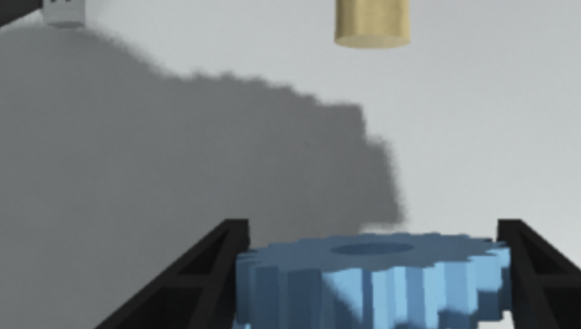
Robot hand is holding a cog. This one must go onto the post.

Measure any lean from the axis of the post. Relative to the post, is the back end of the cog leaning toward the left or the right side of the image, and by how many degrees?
Toward the right side, 2 degrees

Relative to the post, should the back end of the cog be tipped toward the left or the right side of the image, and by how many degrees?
Toward the left side, 2 degrees

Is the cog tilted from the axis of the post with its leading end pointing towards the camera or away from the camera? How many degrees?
2° towards

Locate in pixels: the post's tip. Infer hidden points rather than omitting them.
(372, 42)

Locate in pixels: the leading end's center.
(372, 248)

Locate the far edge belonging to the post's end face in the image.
(372, 49)

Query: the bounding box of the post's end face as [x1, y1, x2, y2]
[334, 34, 410, 49]

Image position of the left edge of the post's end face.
(334, 42)

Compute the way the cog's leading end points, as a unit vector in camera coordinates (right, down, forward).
[-0.04, -0.98, 0.18]

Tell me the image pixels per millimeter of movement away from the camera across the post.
1.2

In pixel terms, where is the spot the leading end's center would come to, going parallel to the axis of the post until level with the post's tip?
(372, 38)
